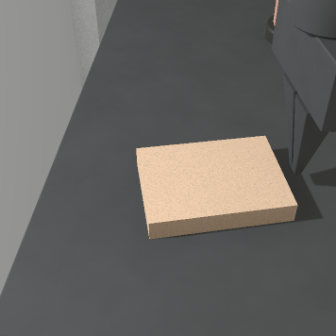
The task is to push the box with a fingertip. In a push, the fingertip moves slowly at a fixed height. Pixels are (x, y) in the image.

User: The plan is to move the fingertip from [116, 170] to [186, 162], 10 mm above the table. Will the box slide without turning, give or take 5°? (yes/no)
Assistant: no
